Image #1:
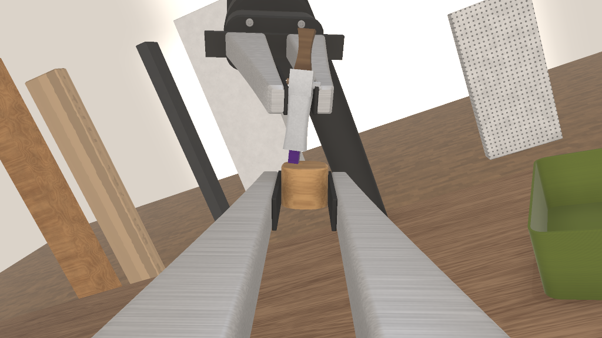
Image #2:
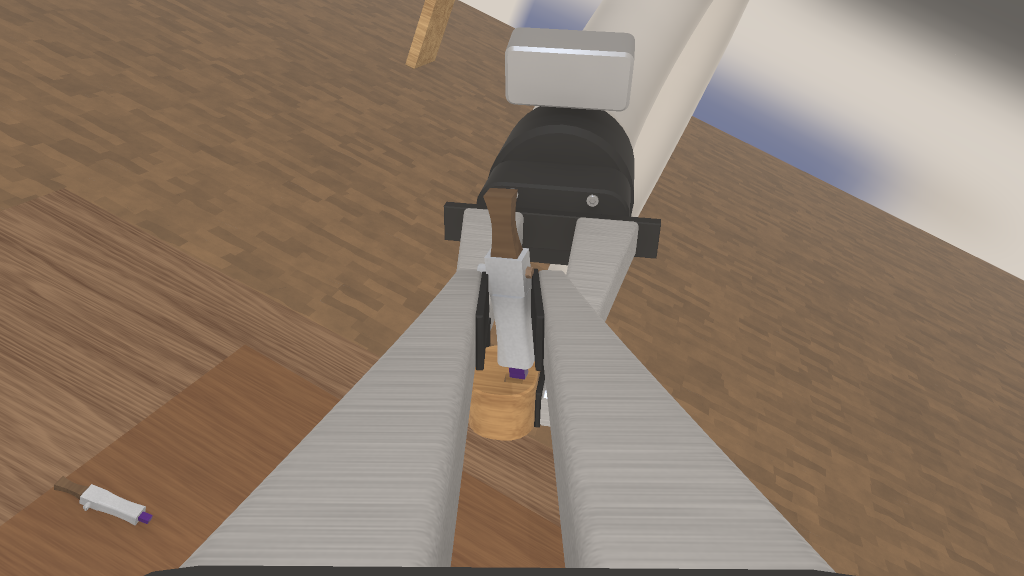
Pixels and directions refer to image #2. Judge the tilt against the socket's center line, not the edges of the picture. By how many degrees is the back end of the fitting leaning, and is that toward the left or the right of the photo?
5°, toward the left.
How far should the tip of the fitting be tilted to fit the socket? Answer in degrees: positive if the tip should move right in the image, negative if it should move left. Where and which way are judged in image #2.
-5°
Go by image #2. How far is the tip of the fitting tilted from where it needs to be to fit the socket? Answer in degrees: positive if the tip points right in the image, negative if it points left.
+5°
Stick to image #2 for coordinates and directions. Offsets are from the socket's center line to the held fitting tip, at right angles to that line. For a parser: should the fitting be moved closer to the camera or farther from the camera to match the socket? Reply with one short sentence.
It should be moved closer to the camera.
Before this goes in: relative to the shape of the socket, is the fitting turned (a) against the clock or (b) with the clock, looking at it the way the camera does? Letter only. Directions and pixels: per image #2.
b
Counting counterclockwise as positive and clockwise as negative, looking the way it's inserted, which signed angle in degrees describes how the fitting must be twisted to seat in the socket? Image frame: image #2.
9°
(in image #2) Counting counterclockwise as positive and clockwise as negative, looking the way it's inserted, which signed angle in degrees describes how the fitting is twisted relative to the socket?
-9°
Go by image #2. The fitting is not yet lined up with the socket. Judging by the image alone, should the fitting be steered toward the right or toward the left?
Toward the left
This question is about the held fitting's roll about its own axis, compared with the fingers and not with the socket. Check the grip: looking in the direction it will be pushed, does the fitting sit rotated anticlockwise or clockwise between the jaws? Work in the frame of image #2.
It sits rotated clockwise between the jaws.
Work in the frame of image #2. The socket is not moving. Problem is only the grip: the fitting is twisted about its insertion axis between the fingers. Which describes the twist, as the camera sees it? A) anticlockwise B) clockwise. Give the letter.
B
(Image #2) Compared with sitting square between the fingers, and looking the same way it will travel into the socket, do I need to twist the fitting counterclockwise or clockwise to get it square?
counterclockwise
